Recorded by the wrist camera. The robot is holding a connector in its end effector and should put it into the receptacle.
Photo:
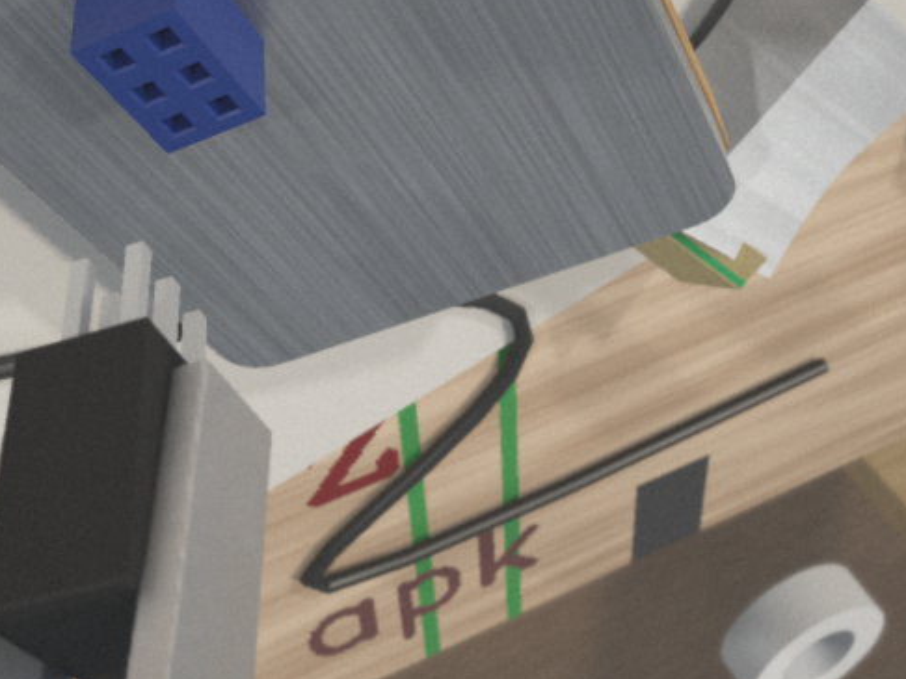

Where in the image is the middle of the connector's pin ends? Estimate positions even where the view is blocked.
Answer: (140, 291)
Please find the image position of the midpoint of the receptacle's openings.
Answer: (170, 85)
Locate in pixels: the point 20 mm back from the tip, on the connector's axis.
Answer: (123, 506)
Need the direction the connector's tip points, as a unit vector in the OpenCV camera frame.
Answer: [-0.05, -0.73, 0.68]
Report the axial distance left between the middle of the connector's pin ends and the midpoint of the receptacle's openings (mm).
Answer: 22 mm
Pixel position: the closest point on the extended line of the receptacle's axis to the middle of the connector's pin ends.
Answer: (163, 273)
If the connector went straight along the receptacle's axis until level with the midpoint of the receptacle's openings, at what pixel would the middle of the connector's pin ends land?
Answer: (150, 103)
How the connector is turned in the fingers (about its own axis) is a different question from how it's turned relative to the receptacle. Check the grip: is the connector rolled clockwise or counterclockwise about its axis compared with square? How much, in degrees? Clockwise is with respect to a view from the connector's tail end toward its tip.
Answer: Clockwise, 5°
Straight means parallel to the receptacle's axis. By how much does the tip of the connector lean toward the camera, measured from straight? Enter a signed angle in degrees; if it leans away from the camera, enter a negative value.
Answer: -2°
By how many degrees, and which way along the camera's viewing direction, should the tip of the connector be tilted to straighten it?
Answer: 2° toward the camera
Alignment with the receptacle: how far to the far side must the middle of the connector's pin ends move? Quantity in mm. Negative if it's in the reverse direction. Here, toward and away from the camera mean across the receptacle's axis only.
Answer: -3
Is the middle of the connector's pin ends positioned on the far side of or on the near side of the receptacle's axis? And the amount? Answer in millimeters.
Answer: Far side, 3 mm
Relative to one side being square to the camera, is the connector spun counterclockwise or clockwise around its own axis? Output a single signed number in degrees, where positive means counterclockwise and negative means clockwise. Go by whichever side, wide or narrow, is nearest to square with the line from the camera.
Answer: 31
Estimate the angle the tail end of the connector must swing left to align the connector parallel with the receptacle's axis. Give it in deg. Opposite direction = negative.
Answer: -1
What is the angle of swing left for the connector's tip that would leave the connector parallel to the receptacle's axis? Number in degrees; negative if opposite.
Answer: 1
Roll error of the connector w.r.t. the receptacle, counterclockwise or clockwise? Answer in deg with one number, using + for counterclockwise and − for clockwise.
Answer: -5
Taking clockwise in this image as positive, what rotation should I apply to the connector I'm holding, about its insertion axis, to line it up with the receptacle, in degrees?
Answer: -5°
